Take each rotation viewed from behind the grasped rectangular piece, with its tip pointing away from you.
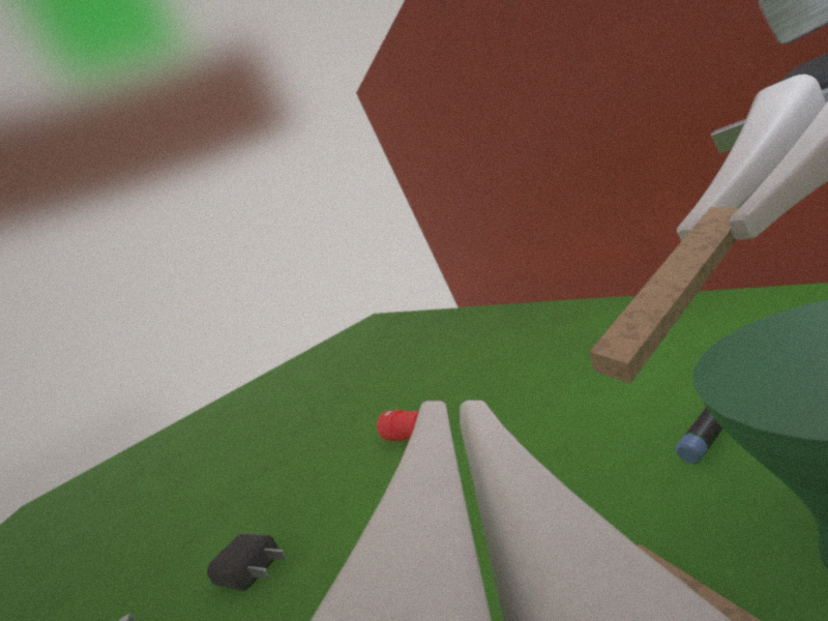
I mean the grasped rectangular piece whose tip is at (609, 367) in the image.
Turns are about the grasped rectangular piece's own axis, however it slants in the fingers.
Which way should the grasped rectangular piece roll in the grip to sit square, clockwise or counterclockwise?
clockwise
